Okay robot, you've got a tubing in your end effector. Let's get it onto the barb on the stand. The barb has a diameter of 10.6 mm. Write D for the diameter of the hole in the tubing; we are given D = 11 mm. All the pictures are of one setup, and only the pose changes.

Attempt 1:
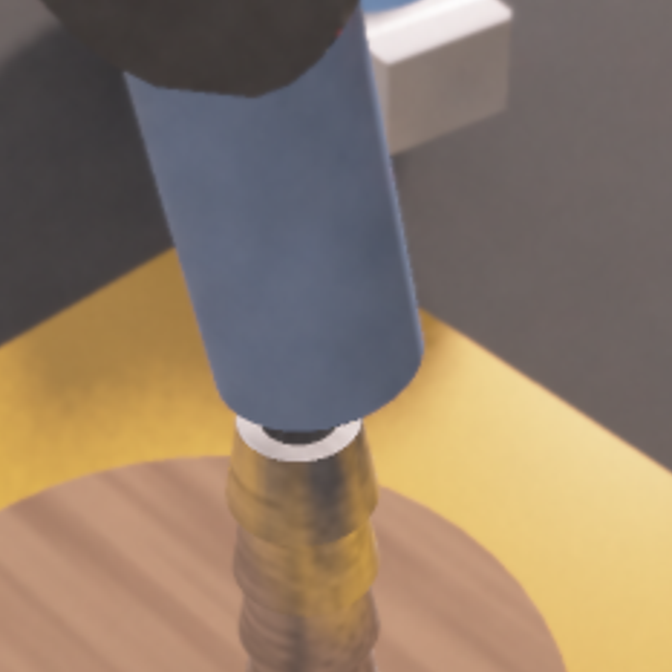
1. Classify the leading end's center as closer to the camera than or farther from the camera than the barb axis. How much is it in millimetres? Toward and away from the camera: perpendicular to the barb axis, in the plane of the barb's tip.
closer, 1.2 mm

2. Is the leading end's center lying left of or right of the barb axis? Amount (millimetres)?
right, 1.5 mm

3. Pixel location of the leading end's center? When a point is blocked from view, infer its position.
(319, 363)

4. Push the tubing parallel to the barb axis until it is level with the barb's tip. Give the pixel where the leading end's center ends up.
(322, 428)

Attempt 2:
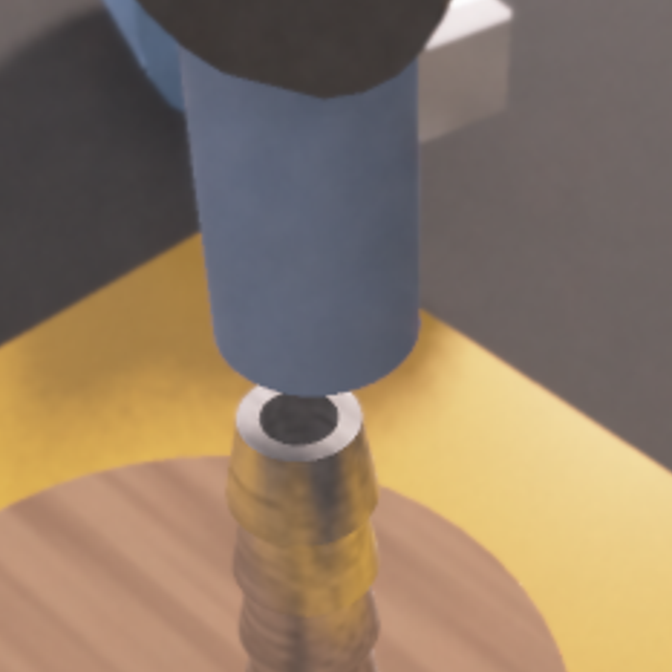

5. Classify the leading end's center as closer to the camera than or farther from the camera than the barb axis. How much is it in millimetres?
farther, 2.8 mm

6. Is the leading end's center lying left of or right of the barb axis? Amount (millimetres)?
right, 1.4 mm

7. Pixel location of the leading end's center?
(317, 325)

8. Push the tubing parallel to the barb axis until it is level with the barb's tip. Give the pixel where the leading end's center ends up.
(319, 387)

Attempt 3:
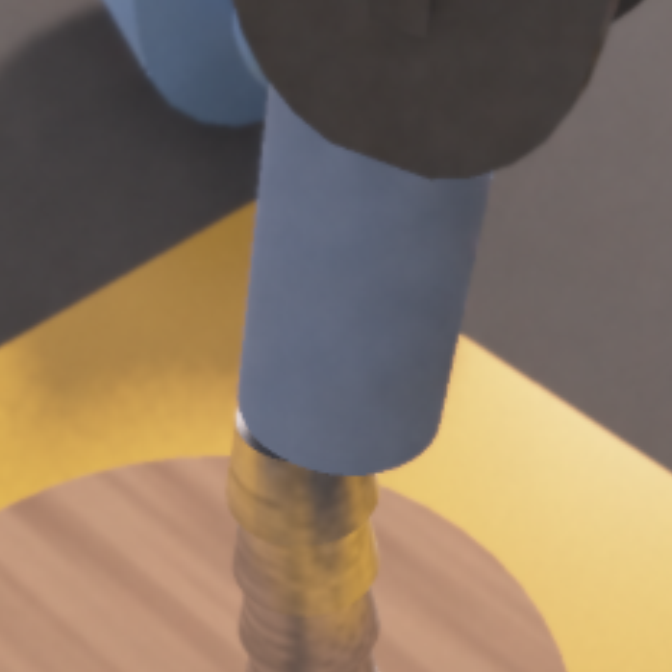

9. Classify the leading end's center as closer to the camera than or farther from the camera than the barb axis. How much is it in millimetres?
closer, 0.5 mm

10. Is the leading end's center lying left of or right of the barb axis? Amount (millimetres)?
right, 2.7 mm

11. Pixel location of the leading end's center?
(339, 406)

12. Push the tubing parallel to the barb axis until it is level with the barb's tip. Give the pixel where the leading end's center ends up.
(339, 421)

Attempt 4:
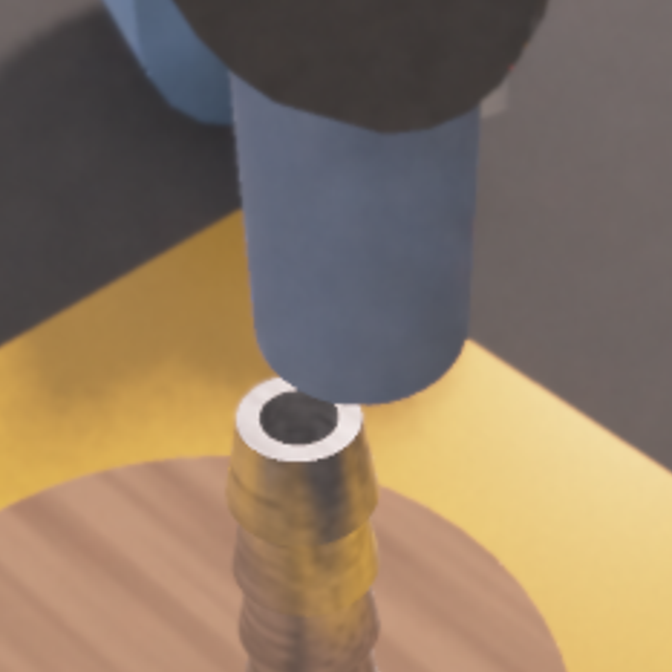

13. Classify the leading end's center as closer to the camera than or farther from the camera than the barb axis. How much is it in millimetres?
closer, 0.6 mm

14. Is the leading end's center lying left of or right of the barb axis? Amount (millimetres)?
right, 4.2 mm

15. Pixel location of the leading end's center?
(361, 323)

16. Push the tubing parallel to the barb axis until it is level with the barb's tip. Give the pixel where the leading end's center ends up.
(363, 421)

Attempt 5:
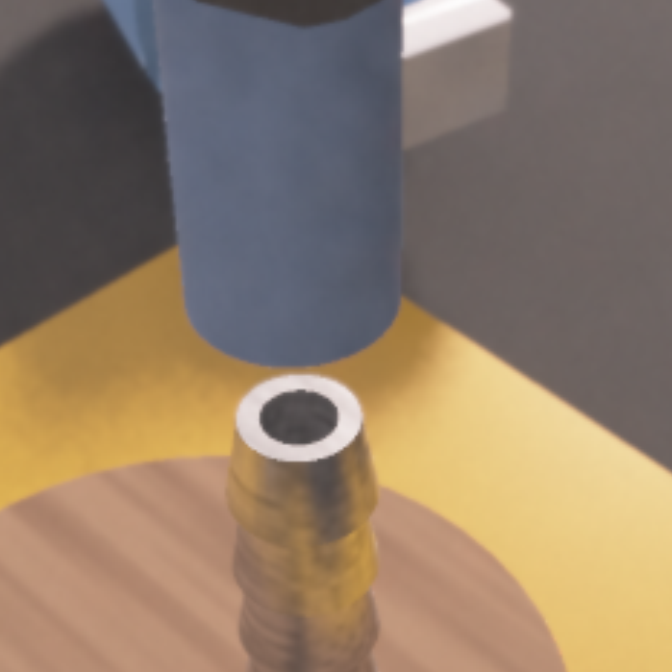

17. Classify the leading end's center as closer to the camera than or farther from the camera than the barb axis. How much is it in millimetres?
0.0 mm

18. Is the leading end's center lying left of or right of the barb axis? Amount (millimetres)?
0.0 mm

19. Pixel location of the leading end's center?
(293, 298)

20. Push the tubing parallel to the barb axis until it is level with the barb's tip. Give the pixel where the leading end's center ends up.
(299, 417)
